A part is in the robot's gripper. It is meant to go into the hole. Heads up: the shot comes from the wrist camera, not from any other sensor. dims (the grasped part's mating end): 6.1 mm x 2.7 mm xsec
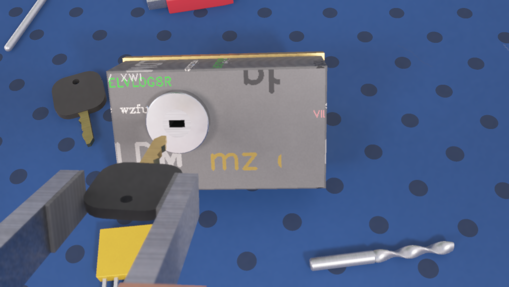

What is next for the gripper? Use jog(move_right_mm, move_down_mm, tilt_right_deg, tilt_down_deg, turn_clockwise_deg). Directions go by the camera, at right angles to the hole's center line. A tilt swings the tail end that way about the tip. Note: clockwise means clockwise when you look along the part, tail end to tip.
jog(0.8, 0.0, 4, -10, -2)
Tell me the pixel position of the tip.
(164, 138)
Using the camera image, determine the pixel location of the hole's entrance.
(176, 123)
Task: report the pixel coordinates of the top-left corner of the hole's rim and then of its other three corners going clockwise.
(168, 120), (184, 119), (185, 127), (169, 127)
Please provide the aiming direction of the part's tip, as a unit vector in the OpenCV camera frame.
[0.11, -0.46, 0.88]
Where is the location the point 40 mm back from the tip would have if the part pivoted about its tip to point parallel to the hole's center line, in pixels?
(137, 177)
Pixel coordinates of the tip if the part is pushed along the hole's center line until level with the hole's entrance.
(174, 123)
